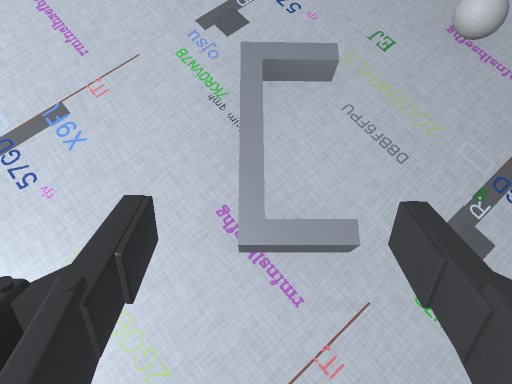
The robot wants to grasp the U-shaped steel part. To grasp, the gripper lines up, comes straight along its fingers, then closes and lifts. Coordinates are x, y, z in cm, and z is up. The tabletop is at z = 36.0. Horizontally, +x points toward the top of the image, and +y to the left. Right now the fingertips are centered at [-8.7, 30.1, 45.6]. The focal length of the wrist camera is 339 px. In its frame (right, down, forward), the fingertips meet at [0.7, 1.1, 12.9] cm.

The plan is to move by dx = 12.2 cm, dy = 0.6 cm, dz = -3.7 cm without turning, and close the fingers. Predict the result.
The fingers miss it, and close on air.

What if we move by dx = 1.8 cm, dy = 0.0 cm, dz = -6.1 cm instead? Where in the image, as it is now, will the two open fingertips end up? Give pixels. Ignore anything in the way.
[186, 217] and [345, 220]

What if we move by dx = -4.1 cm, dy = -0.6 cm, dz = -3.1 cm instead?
[179, 332] and [392, 335]
